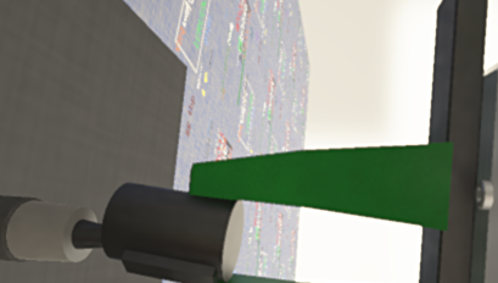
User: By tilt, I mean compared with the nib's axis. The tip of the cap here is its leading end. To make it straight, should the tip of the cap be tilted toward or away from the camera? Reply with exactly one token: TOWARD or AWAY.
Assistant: AWAY
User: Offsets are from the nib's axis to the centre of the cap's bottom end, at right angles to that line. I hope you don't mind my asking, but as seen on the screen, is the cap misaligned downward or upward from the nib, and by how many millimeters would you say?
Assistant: Upward, 4.5 mm
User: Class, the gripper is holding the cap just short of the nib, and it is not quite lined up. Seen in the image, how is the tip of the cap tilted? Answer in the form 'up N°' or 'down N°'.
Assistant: up 5°
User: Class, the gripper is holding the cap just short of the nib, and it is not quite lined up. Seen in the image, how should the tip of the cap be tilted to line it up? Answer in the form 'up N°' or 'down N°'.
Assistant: down 5°
